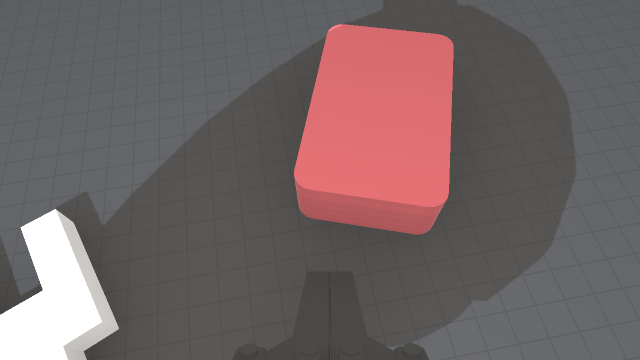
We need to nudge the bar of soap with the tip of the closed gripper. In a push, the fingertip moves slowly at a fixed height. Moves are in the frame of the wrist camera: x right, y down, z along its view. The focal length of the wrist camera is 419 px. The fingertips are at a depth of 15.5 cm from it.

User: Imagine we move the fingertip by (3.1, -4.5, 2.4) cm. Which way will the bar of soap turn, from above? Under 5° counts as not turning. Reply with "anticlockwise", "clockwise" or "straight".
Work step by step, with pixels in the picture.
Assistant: The push goes from (329, 295) to (399, 174).
In the picture, it goes mostly up.
The center of mass is at (377, 122).
The push's line passes right of the center of mass.
Pushing up, right of the center of mass, turns it counterclockwise.
Answer: anticlockwise

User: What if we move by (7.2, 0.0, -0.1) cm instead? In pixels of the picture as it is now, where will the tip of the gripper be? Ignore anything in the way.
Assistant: (526, 296)

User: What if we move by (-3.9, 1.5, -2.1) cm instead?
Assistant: (207, 359)
